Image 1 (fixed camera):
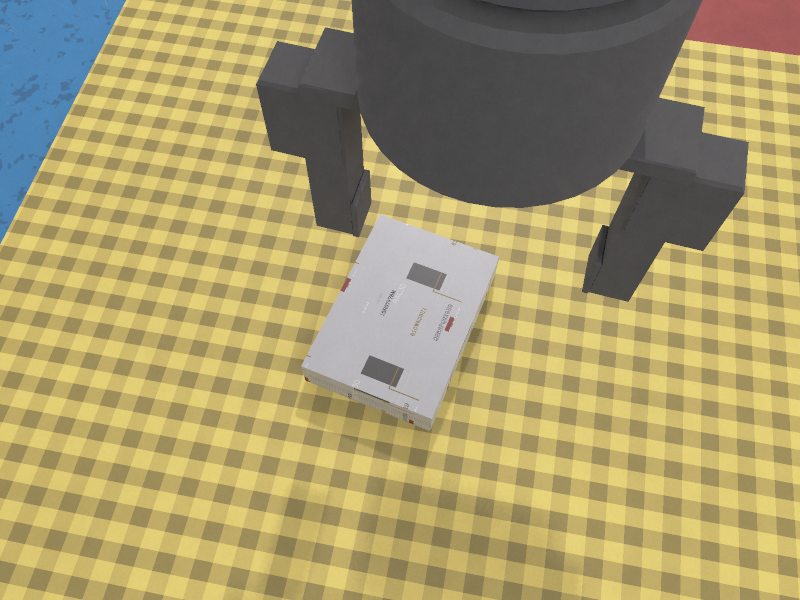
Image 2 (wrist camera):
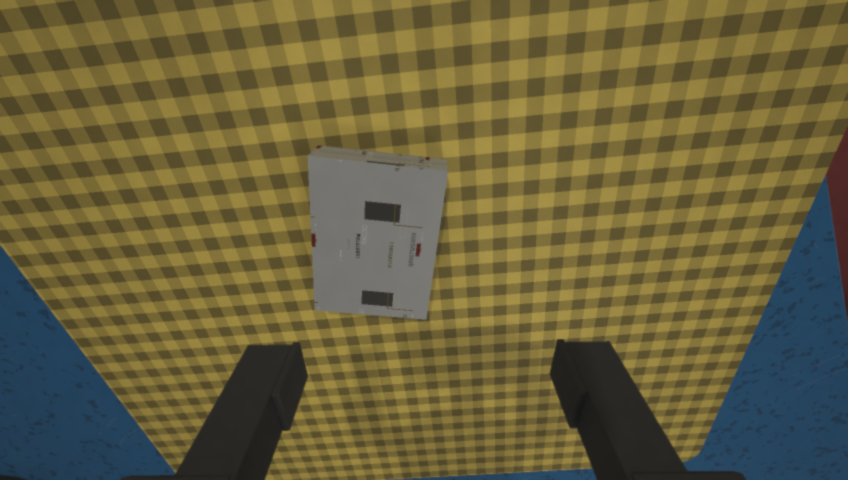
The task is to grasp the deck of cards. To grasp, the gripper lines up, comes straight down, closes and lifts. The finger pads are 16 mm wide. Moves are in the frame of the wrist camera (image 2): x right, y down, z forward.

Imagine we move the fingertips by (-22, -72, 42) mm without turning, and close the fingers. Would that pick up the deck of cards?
Yes
